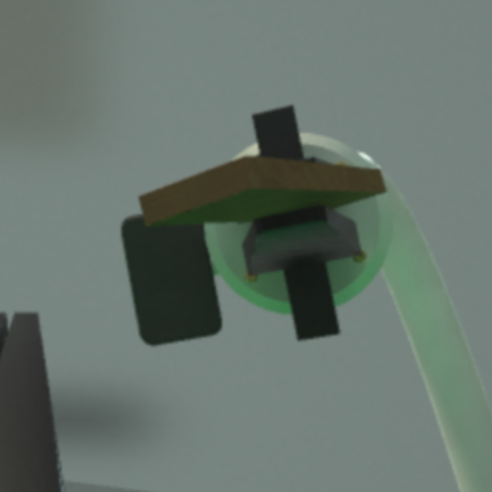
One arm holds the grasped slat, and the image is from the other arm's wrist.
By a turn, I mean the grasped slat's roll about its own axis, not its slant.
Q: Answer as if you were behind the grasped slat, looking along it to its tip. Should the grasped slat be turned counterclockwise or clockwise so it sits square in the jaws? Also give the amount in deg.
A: counterclockwise, 5°
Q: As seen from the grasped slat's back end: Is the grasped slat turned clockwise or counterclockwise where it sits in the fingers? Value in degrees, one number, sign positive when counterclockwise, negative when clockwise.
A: -5
